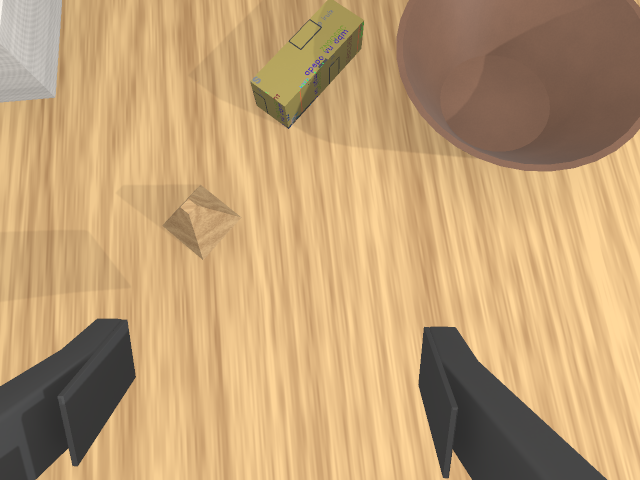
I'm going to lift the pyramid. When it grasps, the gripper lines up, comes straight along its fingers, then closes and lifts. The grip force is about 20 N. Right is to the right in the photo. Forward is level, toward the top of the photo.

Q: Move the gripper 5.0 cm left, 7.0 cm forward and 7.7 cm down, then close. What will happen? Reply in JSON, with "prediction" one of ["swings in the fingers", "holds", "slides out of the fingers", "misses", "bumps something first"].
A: {"prediction": "slides out of the fingers"}

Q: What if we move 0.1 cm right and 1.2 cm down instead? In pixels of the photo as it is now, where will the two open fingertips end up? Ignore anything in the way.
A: (149, 349) and (418, 356)

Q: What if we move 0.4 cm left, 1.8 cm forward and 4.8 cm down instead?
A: (170, 311) and (388, 316)

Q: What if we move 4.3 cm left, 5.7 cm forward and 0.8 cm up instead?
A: (21, 185) and (293, 189)

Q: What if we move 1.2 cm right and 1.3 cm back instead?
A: (162, 389) and (458, 397)
